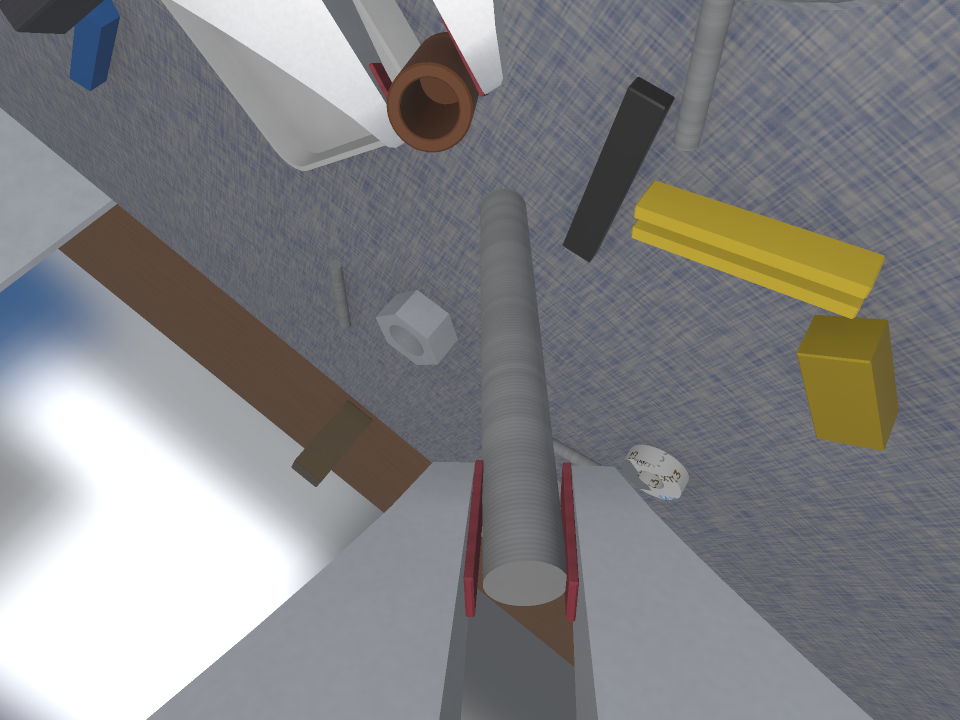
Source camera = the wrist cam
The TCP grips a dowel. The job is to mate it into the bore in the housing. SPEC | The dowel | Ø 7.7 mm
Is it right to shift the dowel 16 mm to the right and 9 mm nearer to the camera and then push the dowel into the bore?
No. That move goes the wrong way. Tilt the dowel's back end 5° to the left and 5° nearer to the camera, pivoting on its tip. Shift the dowel 16 mm to the left and 9 mm nearer to the camera. Then slide it straight in.
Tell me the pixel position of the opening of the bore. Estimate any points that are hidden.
(429, 109)
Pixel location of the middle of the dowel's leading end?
(503, 209)
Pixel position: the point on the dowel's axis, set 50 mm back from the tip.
(516, 433)
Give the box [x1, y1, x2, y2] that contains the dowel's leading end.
[480, 187, 526, 229]
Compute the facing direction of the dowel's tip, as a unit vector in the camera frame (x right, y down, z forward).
[0.00, -0.66, 0.75]
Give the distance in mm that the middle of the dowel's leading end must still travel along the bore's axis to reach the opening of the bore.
12 mm
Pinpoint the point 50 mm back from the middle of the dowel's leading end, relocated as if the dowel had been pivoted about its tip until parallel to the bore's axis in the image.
(485, 392)
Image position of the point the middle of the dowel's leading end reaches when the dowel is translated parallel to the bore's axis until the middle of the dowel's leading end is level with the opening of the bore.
(505, 184)
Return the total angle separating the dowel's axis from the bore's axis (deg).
8°
